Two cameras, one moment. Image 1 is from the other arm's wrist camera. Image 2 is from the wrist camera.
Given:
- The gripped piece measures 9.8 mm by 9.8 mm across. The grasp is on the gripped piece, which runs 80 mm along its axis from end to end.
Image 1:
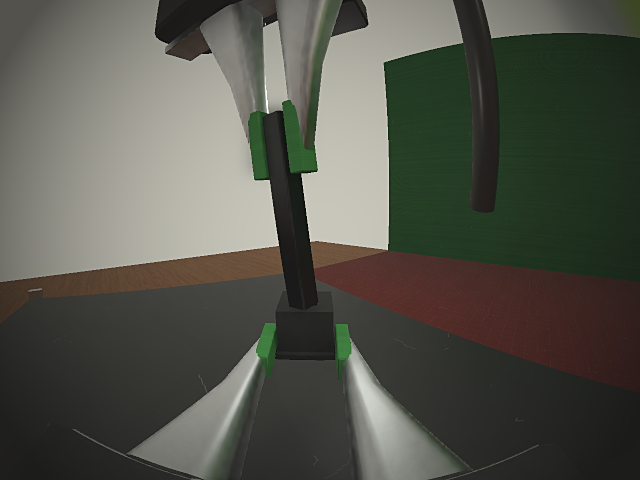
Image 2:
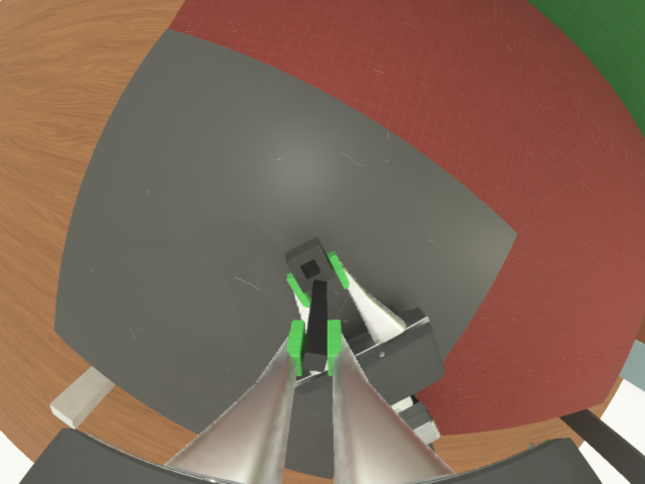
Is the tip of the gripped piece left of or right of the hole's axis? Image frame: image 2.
Right

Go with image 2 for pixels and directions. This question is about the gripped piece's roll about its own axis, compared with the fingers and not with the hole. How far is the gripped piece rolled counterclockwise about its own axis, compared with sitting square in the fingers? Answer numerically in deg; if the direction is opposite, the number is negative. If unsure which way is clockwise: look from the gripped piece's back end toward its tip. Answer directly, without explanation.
-12

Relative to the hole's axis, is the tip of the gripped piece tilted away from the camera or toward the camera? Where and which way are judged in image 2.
Toward

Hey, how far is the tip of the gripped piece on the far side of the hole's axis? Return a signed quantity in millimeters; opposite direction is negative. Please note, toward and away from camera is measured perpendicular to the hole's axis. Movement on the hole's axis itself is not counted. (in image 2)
+12.3

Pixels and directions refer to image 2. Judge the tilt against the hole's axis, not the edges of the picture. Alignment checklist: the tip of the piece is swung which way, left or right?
right

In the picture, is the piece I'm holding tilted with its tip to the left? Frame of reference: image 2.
No

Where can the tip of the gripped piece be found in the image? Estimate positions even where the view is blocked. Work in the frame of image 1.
[303, 304]

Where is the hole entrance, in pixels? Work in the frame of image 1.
[305, 300]

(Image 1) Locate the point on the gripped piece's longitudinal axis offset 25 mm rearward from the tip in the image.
[295, 248]

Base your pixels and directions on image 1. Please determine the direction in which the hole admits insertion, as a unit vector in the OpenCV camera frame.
[0.00, 0.99, 0.17]

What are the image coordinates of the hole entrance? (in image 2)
[310, 269]

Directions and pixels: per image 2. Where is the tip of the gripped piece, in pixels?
[319, 286]

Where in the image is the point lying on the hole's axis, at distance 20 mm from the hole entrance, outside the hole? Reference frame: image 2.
[312, 278]

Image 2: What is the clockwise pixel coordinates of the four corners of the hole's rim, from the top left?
[299, 266], [314, 259], [321, 272], [307, 280]

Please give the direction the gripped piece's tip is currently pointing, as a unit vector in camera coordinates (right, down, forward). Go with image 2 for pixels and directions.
[0.02, -0.24, 0.97]

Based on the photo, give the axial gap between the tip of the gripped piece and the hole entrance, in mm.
3.8

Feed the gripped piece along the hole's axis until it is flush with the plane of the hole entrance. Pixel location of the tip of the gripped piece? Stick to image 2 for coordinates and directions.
[319, 285]

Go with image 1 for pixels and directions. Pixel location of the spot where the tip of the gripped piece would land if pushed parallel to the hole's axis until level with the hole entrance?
[304, 311]
